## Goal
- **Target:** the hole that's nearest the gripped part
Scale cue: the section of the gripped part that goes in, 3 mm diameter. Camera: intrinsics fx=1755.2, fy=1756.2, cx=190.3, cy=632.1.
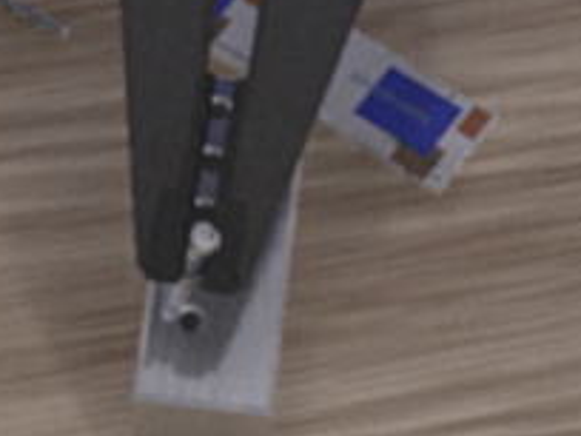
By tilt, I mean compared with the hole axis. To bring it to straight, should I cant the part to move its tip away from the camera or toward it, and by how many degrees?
Tip away from the camera, 2°

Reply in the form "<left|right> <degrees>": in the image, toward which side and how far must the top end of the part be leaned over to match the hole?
left 14

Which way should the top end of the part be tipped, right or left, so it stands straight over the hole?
It should be tipped left.

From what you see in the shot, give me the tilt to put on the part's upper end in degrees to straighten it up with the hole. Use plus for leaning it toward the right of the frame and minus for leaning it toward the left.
-14°

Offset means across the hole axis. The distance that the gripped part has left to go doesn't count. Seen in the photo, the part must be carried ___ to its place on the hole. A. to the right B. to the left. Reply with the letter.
A
